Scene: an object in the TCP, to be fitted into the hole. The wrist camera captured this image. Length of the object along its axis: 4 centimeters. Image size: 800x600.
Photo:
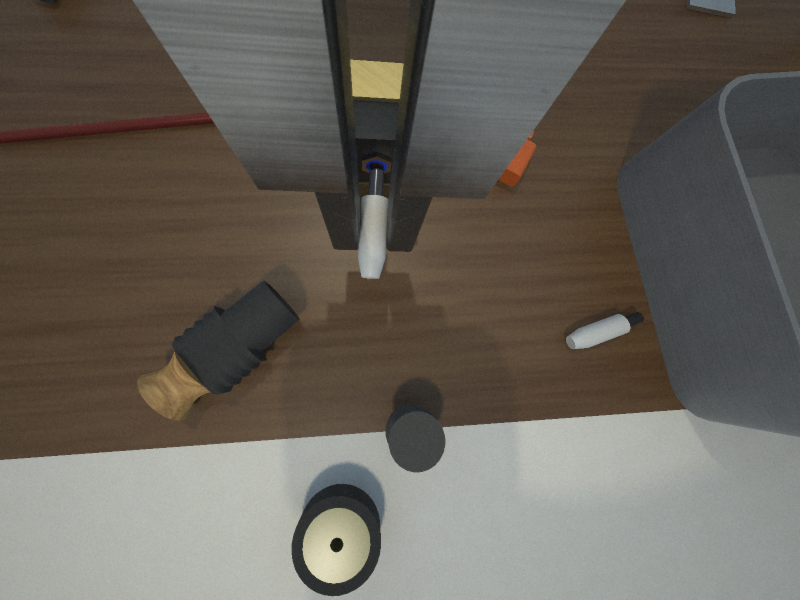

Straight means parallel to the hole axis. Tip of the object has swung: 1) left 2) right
2
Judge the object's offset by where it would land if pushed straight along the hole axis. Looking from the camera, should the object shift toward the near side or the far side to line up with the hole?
Far side
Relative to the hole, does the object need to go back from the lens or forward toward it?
Back from the lens, 3.5 mm.
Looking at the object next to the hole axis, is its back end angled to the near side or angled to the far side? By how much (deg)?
far side, 7.3°
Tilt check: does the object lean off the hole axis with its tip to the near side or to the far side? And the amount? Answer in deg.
near side, 7.3°
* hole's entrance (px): (376, 166)
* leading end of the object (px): (376, 170)
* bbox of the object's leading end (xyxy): [371, 168, 382, 172]
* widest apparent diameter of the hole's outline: 15 px
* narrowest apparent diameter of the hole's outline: 8 px
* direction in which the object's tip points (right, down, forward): [0.05, -1.00, 0.07]
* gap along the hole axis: 0.0039 m
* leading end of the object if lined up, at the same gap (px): (376, 175)
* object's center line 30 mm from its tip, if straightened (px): (375, 248)
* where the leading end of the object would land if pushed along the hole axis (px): (377, 161)
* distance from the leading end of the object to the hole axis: 0.0035 m
